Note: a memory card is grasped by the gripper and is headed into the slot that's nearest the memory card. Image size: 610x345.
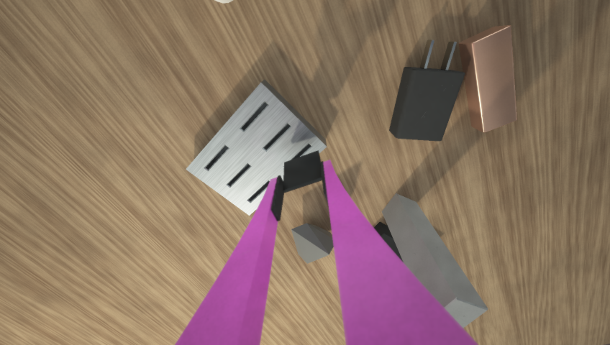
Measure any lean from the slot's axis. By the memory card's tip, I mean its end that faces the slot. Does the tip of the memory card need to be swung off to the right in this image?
Yes.
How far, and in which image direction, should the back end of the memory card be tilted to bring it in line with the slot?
4° to the left
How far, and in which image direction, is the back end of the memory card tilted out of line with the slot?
4° to the right
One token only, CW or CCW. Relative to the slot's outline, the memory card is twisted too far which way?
CW
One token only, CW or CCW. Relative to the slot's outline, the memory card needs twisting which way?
CCW
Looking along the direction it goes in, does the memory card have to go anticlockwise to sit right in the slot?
Yes
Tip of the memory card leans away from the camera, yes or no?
No
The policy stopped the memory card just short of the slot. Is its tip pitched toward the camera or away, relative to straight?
Its tip is pitched toward the camera.
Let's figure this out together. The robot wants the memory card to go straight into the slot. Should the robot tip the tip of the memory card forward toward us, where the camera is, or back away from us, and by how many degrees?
Back away from us, 3 degrees.
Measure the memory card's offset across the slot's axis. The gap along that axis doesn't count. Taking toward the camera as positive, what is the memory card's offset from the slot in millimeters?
3.0 mm
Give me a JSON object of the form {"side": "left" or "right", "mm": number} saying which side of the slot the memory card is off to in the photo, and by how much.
{"side": "right", "mm": 2.7}
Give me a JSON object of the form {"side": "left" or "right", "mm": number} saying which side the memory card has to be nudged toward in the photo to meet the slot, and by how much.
{"side": "left", "mm": 2.7}
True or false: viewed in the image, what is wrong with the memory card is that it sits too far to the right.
True
